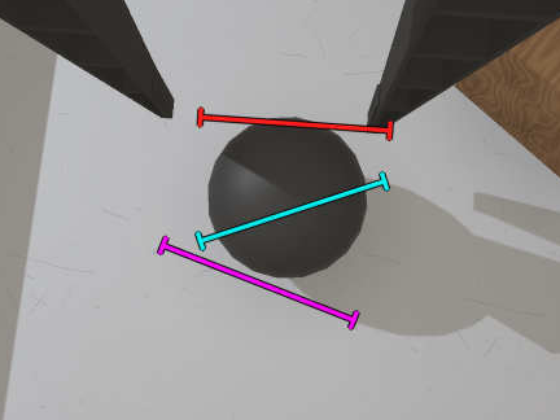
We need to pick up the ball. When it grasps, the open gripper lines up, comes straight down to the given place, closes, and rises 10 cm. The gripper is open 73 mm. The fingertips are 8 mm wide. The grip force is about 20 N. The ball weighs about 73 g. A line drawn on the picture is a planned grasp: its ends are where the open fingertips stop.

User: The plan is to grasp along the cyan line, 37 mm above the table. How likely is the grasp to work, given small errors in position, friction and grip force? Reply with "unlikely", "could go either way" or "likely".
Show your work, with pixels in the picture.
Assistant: Open fingertips: (200, 241) and (384, 181)
Way in: clear.
The fingers overlap it by 25 mm from their tips.
Width at the pads: 59 mm
Once gripped, the pads press on it about 10° from head-on.
Weight: about 73 g
Center of mass: (287, 200), 6 mm horizontally from the middle of where it's gripped
The pads can hold that.
Answer: likely
